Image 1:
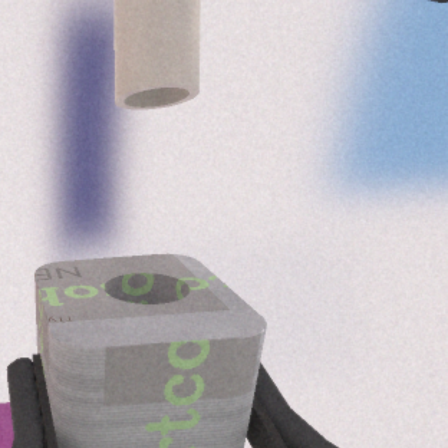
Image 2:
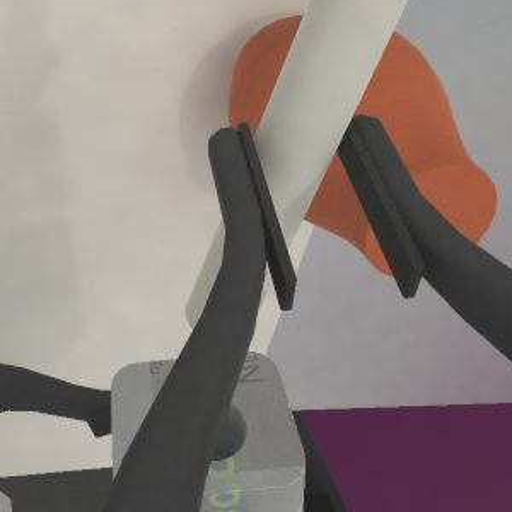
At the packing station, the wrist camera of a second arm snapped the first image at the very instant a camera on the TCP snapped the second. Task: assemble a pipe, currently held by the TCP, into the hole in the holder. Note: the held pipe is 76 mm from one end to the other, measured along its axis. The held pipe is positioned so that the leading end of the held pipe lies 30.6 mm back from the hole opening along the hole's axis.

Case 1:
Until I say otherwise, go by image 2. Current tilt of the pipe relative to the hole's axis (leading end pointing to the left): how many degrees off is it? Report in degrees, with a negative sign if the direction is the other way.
19
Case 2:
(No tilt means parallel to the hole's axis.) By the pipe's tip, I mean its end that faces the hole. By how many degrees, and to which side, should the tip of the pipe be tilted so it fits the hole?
19° to the right
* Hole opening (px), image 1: (146, 287)
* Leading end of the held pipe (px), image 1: (156, 97)
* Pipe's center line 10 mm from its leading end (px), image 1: (156, 28)
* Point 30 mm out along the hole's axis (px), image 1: (159, 102)
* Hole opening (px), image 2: (211, 427)
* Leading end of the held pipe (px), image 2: (216, 319)
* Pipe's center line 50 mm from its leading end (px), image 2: (318, 88)
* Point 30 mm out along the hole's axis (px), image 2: (206, 322)
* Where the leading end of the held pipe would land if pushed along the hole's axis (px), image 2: (220, 427)
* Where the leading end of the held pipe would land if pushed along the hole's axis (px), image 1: (143, 283)
